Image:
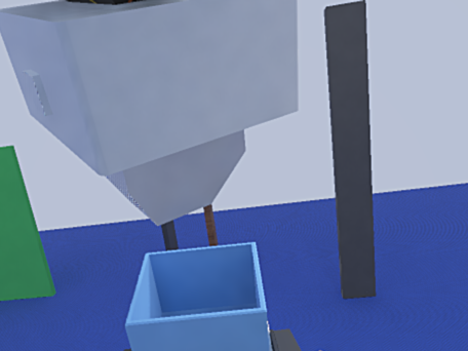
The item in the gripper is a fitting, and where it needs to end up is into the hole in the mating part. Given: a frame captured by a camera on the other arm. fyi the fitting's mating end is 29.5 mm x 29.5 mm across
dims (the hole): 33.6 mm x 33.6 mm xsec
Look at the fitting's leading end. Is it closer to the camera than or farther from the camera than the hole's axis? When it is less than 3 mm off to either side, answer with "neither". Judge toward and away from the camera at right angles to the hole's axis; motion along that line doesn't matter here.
neither
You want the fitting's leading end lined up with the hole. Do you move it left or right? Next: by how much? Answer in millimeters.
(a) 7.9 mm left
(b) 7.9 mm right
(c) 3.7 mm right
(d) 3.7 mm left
c
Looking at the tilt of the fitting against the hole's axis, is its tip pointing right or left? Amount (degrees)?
right, 1°
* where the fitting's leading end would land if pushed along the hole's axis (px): (185, 281)
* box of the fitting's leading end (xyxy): [132, 184, 211, 226]
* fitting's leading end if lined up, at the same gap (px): (185, 200)
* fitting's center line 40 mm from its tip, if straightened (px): (139, 32)
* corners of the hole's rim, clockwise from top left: (148, 254), (251, 243), (260, 307), (130, 320)
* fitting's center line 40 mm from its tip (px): (136, 34)
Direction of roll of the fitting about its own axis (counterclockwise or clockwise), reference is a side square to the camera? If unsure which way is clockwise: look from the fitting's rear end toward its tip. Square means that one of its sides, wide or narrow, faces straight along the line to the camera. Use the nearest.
counterclockwise
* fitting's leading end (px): (171, 203)
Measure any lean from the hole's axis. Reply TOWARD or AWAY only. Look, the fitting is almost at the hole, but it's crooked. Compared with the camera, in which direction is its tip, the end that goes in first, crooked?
AWAY
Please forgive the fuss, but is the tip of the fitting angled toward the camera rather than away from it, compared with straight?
No
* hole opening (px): (197, 277)
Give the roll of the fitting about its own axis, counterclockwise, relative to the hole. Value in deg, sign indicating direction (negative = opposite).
+32
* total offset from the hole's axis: 3.7 mm
